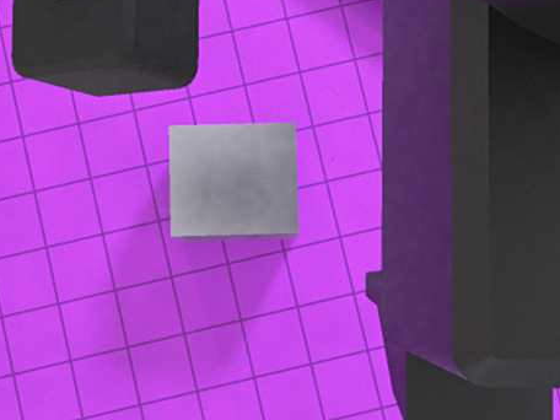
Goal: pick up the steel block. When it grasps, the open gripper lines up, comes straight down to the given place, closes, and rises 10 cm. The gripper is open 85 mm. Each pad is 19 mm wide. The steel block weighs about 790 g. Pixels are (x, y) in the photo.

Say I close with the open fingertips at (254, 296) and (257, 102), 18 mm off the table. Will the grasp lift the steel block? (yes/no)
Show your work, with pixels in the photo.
Way in: clear.
The fingers overlap it by 26 mm from their tips.
Width at the pads: 45 mm
Once gripped, the pads press on it head-on.
Weight: about 790 g
Center of mass: (235, 185), 9 mm horizontally from the middle of where it's gripped
The pads can hold that.
Answer: yes
